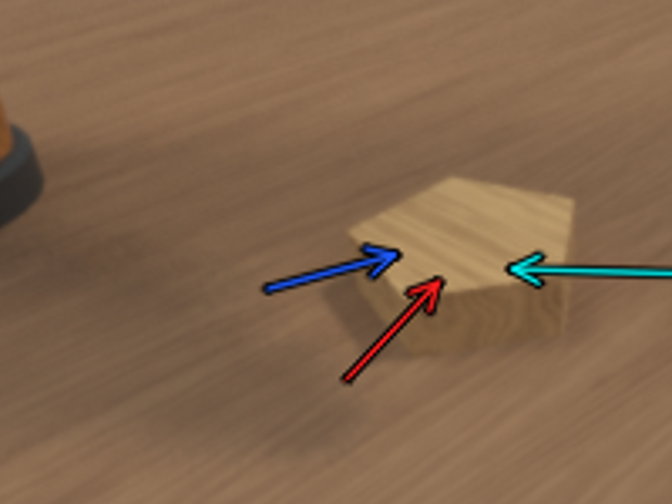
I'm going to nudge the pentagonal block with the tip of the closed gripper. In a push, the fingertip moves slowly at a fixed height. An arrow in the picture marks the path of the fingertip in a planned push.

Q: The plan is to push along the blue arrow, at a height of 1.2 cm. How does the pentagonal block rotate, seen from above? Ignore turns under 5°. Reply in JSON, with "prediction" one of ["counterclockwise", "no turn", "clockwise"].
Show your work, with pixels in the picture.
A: The push goes from (267, 289) to (394, 254).
In the picture, it goes mostly right.
The center of mass is at (471, 261).
The push's line passes above the center of mass.
Pushing right, above the center of mass, turns it clockwise.
Answer: {"prediction": "clockwise"}
